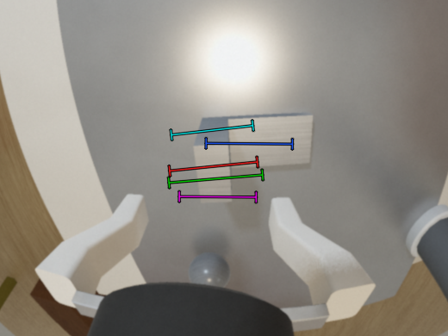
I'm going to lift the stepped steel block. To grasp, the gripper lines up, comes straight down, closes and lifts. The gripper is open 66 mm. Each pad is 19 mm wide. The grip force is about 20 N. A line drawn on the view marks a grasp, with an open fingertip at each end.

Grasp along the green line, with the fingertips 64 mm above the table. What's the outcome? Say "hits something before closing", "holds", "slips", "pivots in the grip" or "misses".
misses
